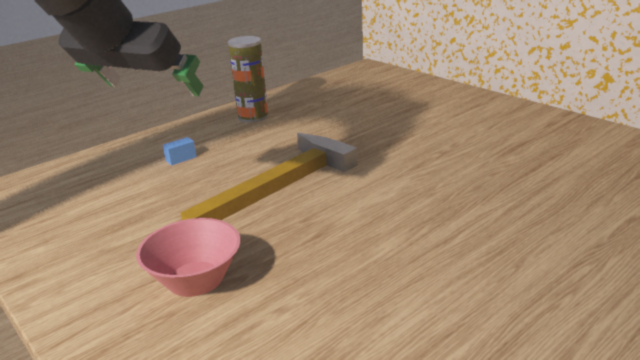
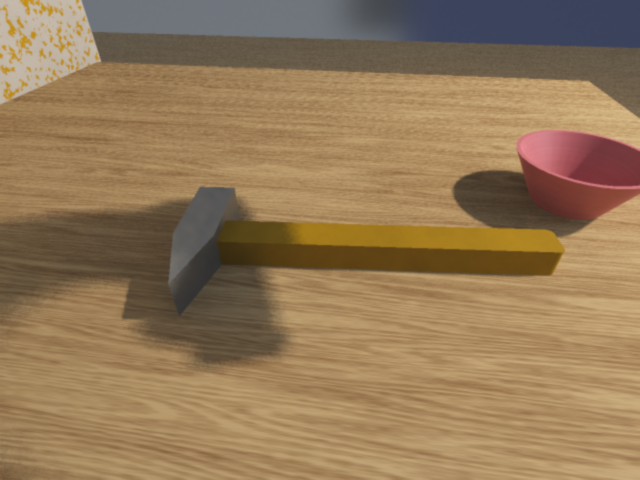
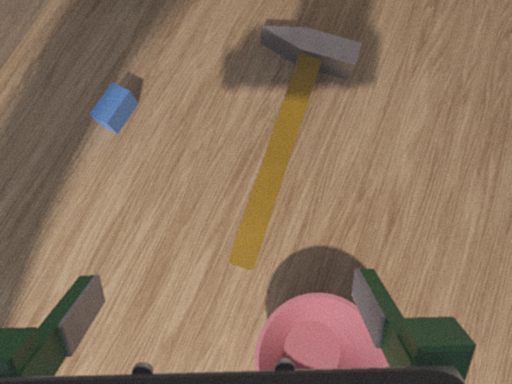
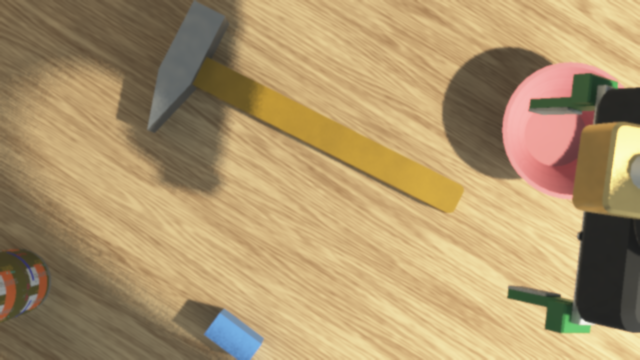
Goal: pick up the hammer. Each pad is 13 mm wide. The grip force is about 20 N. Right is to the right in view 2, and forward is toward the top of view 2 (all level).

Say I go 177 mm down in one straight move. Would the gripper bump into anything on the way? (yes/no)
yes
